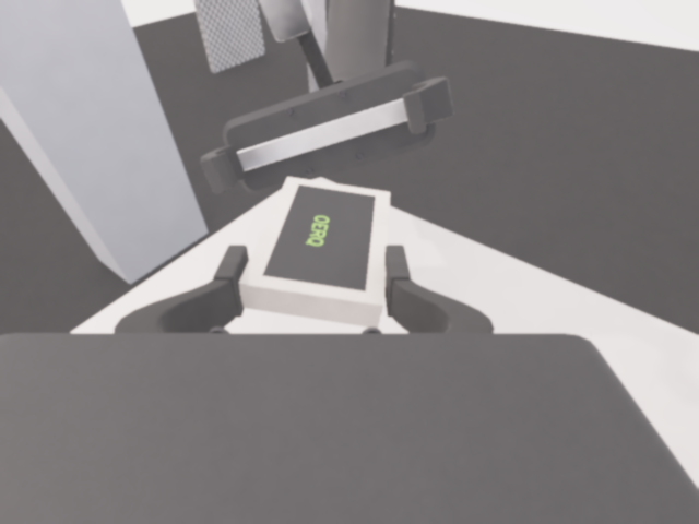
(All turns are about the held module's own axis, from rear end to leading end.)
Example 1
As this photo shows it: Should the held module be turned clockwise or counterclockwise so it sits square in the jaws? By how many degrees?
6° counterclockwise
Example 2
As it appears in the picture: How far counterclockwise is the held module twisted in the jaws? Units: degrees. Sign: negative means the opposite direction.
-6
